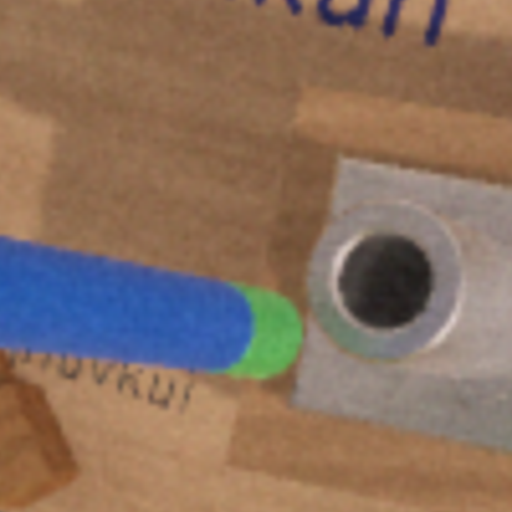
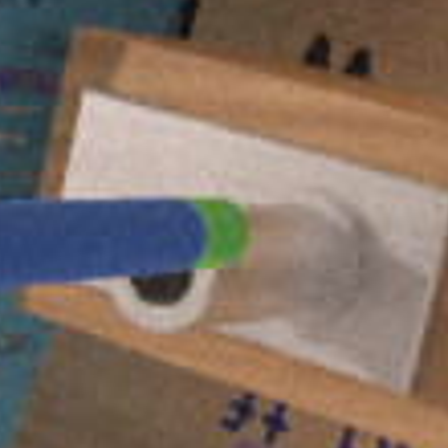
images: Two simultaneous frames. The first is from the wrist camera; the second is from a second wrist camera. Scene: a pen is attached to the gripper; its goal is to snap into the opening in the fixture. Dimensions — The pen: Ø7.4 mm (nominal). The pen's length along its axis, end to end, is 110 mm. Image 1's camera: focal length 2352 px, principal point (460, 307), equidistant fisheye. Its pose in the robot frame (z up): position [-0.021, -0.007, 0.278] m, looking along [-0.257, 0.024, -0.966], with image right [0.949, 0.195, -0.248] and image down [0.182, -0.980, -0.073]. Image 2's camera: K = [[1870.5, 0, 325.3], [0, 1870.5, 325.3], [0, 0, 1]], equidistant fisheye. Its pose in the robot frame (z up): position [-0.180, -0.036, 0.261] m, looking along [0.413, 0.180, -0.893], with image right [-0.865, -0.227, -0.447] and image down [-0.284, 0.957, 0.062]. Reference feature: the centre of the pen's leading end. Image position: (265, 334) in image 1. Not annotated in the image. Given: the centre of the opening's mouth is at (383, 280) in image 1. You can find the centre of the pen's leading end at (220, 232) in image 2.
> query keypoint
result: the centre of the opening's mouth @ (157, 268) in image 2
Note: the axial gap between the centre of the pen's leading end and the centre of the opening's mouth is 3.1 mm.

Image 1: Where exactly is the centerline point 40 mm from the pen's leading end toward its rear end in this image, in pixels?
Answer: (37, 298)

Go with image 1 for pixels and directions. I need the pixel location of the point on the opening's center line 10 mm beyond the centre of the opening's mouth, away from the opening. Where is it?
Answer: (348, 270)

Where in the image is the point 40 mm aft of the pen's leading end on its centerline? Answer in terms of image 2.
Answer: (17, 243)

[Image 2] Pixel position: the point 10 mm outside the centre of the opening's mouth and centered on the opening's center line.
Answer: (107, 272)

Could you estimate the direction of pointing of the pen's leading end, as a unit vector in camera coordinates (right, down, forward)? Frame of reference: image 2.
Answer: [0.38, -0.07, 0.92]

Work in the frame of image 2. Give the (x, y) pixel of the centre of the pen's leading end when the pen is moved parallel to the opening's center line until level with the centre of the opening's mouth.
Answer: (235, 231)

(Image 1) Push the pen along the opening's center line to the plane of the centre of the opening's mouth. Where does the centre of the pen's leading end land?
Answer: (277, 336)

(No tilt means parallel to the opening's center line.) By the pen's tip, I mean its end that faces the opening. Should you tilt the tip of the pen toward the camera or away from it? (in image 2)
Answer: toward

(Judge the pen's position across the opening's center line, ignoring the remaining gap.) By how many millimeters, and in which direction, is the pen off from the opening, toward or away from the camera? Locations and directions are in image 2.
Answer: 9.9 mm toward the camera

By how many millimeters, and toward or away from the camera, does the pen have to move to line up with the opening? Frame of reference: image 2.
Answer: 9.9 mm away from the camera.

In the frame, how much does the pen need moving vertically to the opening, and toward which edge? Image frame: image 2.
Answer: 3.5 mm, toward the bottom edge

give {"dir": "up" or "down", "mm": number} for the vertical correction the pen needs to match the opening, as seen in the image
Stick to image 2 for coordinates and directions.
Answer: {"dir": "down", "mm": 3.5}
